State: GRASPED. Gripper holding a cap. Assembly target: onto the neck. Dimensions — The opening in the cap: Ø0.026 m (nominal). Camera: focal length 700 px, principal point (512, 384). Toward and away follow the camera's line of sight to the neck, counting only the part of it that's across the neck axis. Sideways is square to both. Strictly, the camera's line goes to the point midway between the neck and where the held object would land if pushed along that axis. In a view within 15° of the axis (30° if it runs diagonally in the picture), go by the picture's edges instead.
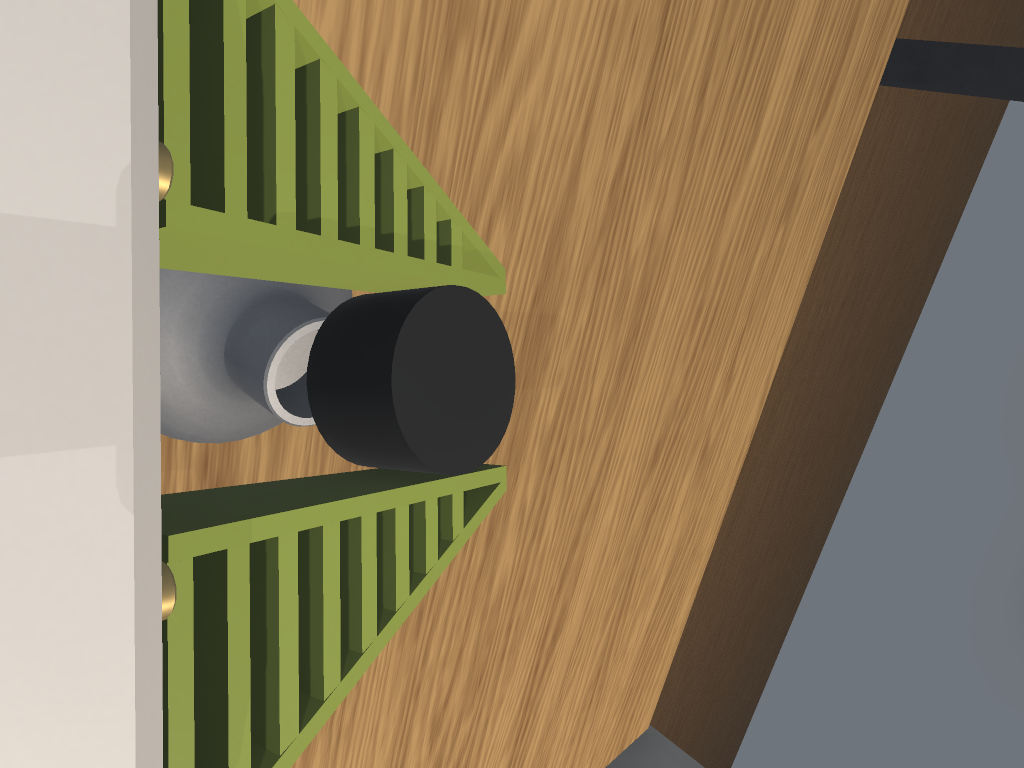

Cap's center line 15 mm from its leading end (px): (443, 380)
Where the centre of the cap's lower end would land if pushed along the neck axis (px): (272, 317)
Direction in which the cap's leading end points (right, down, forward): [-0.81, 0.00, 0.59]
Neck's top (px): (319, 373)
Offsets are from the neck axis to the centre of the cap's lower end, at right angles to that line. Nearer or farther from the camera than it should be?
nearer
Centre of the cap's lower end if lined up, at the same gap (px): (419, 438)
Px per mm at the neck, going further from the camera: 3.6
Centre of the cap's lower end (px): (376, 380)
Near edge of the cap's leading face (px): (311, 342)
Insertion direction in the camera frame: [-0.72, -0.37, 0.59]
